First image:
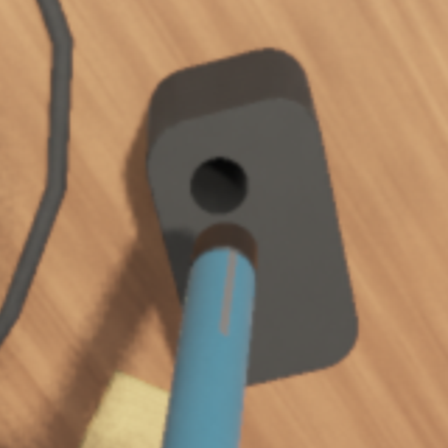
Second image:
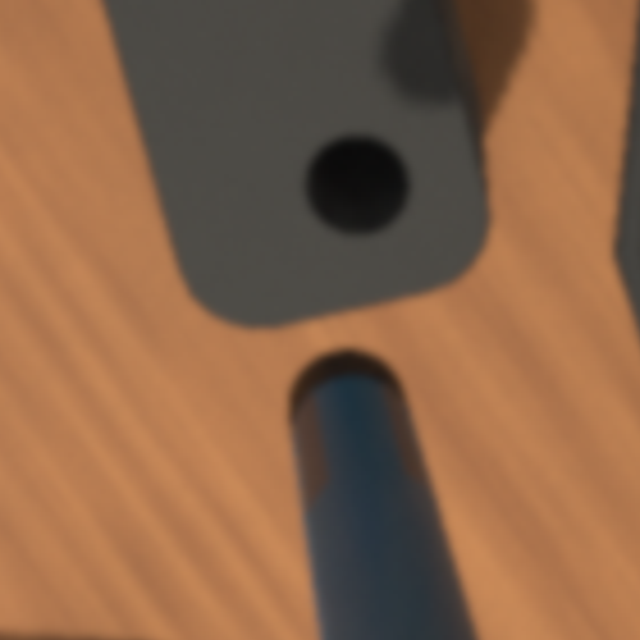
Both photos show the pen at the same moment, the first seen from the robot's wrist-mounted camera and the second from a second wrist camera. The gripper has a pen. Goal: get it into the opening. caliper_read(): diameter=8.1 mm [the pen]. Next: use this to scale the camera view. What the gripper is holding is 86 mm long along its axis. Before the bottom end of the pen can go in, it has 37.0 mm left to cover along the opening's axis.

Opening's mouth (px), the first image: (219, 186)
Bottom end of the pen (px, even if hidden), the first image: (226, 249)
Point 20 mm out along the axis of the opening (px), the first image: (222, 234)
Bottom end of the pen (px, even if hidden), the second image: (346, 402)
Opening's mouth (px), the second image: (357, 185)
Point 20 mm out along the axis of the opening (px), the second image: (351, 262)
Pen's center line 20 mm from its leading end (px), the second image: (365, 489)
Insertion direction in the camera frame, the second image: [0.09, -0.27, 0.96]
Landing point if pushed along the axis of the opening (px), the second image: (358, 237)
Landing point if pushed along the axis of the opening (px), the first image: (219, 156)
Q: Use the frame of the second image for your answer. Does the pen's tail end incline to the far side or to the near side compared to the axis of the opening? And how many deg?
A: 6 degrees to the near side
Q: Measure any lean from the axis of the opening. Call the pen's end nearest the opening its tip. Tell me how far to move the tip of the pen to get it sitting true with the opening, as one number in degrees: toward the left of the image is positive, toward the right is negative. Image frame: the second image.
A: -4°
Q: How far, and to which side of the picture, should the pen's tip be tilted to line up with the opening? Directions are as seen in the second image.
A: 4° to the right
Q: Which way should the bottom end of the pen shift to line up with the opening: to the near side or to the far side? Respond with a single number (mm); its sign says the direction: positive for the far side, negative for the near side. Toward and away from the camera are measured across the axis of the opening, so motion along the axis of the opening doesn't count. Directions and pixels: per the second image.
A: -4.4
